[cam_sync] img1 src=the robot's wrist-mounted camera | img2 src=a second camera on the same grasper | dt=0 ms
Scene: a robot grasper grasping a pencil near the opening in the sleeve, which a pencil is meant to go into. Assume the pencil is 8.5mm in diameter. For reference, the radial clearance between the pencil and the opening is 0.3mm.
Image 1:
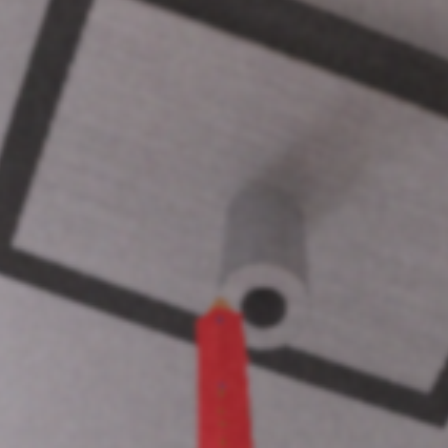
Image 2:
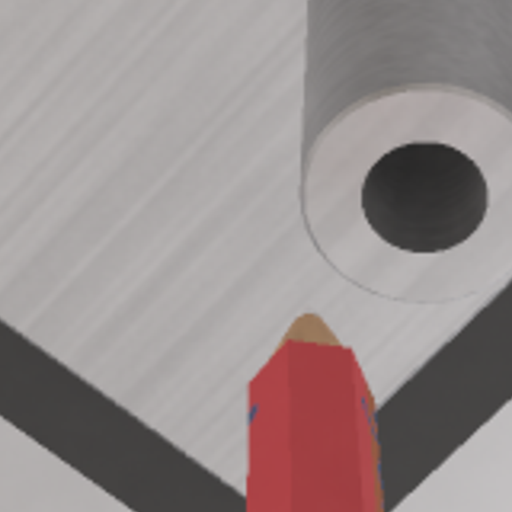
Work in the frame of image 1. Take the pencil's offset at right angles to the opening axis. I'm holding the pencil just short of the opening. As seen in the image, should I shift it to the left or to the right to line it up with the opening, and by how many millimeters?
To the right, 7.9 mm
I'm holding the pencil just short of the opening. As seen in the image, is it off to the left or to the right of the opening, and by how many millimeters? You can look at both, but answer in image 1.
To the left, 7.9 mm
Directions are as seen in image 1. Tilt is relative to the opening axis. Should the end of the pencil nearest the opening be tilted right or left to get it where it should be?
right
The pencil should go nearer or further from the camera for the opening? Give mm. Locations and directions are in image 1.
Further, 5.6 mm.
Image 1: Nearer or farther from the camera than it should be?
nearer
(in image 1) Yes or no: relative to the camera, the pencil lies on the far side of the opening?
No
